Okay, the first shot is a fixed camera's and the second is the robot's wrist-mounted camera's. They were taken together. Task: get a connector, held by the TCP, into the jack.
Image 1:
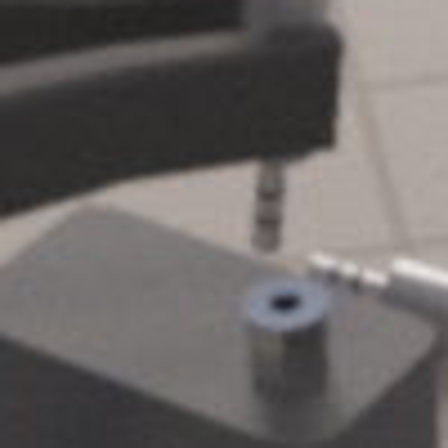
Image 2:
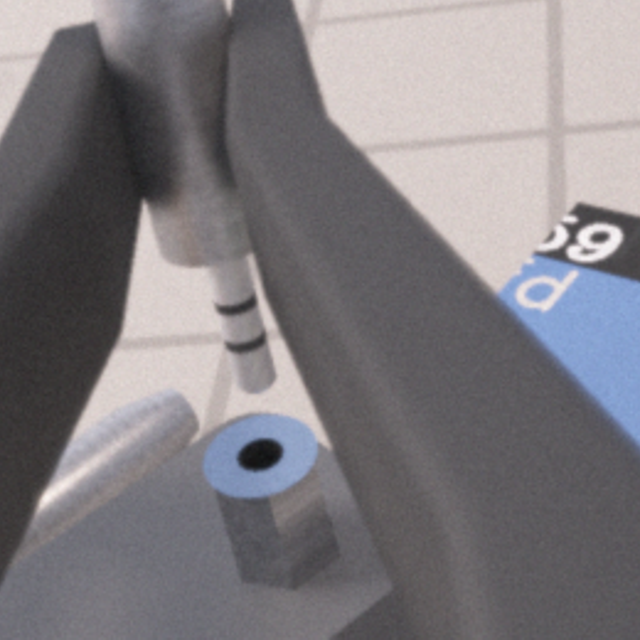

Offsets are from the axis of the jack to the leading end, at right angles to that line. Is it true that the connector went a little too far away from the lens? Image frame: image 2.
No
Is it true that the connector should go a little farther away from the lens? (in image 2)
Yes
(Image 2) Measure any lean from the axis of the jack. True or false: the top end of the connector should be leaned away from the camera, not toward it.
False
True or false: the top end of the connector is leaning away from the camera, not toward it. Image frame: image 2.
True
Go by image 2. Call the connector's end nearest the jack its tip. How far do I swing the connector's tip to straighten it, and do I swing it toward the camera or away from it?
8°, away from the camera
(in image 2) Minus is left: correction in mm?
-1.3 mm
